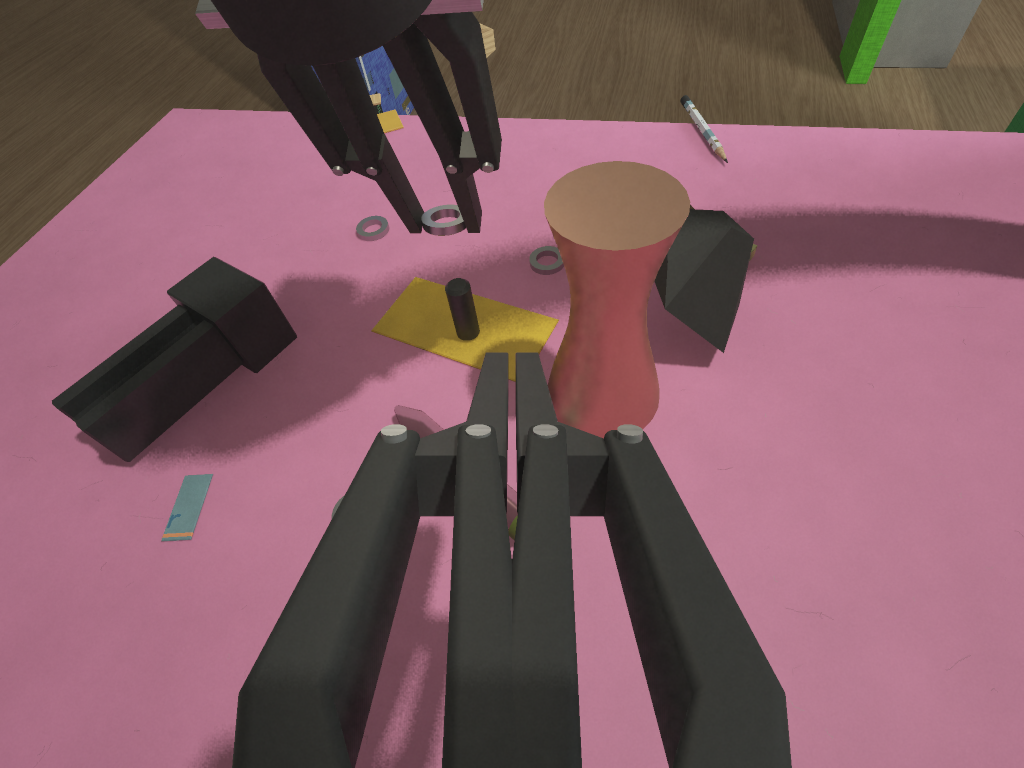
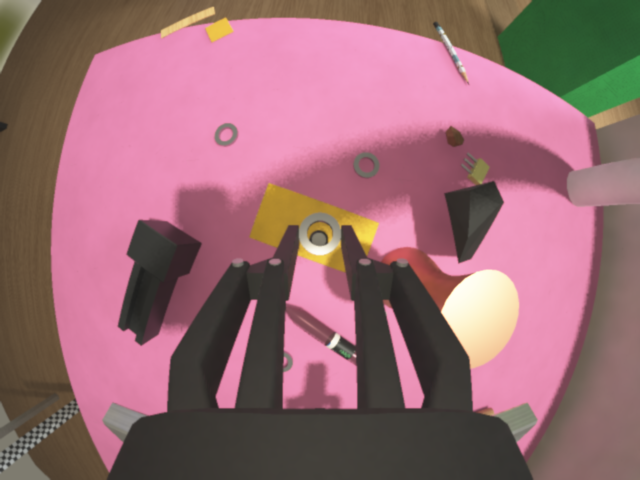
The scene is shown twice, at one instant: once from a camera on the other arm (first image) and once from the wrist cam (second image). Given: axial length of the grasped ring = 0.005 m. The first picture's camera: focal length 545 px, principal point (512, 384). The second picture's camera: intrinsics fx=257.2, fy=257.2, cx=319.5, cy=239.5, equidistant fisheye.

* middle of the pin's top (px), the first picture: (456, 284)
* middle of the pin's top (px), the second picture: (318, 239)
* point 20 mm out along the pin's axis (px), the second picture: (318, 240)
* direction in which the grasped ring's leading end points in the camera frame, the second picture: [-0.01, 0.14, 0.99]
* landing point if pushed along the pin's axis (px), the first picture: (459, 279)
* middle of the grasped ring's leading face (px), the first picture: (446, 224)
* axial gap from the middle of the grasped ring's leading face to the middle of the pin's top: 38.0 mm
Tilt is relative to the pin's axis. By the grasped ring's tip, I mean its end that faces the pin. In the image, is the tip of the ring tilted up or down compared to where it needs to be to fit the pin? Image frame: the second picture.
down
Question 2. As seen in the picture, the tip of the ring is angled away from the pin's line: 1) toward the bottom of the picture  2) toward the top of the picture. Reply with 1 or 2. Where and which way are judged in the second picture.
1
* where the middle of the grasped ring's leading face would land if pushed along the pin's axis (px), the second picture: (319, 234)
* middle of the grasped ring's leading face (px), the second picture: (319, 234)
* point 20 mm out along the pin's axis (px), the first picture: (450, 257)
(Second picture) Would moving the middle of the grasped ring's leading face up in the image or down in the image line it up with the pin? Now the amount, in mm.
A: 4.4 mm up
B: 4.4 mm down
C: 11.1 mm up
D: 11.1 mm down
B
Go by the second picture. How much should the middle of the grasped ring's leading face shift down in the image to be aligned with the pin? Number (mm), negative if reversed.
4.4
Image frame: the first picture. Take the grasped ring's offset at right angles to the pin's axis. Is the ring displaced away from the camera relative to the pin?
Yes
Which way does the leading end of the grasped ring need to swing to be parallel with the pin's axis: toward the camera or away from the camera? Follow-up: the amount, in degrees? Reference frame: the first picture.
9 deg away
